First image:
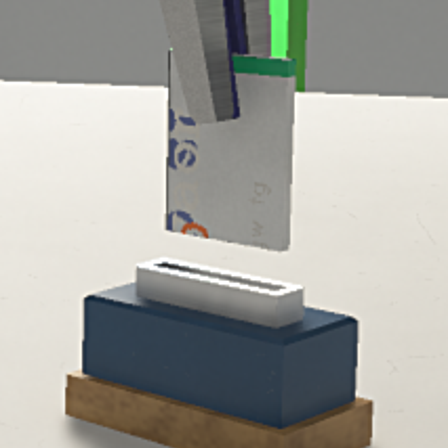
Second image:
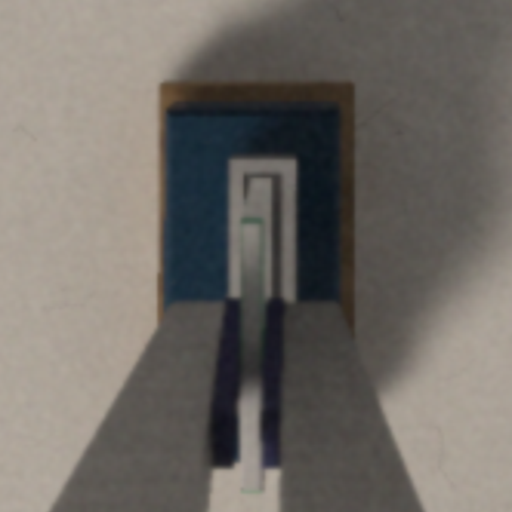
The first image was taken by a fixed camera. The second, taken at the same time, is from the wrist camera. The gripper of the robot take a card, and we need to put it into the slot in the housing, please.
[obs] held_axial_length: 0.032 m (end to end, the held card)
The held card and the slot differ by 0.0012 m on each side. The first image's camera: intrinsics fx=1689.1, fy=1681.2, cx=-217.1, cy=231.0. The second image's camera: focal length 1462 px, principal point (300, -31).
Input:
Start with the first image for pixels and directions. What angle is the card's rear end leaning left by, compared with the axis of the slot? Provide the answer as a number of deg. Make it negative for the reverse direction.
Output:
0
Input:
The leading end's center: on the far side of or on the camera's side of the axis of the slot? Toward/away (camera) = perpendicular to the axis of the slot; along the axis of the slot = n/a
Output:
camera's side
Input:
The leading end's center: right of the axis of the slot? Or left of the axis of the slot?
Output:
right
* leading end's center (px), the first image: (225, 240)
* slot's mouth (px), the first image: (217, 275)
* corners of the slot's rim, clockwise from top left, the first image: (148, 265), (164, 261), (290, 286), (275, 291)
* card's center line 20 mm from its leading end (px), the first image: (228, 125)
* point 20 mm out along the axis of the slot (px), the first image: (220, 162)
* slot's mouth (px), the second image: (262, 287)
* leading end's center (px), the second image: (261, 285)
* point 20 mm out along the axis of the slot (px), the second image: (257, 326)
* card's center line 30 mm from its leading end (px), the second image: (252, 351)
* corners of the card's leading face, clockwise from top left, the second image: (251, 177), (270, 177), (270, 394), (251, 394)
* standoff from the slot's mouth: 6.5 mm
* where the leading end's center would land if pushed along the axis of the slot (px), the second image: (262, 274)
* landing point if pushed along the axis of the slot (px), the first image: (224, 277)
